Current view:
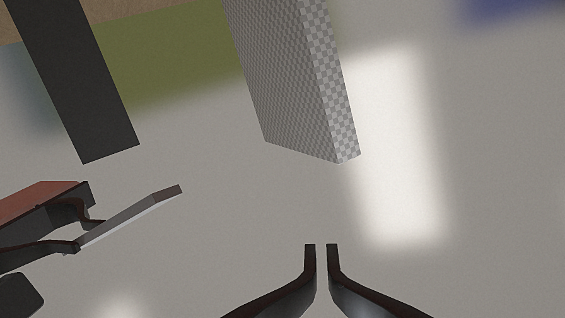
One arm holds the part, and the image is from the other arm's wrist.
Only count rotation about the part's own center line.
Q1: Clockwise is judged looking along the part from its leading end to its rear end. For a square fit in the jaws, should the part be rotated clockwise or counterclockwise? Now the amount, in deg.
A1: 13° counterclockwise

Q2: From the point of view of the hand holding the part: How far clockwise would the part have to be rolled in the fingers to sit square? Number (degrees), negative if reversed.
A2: 13
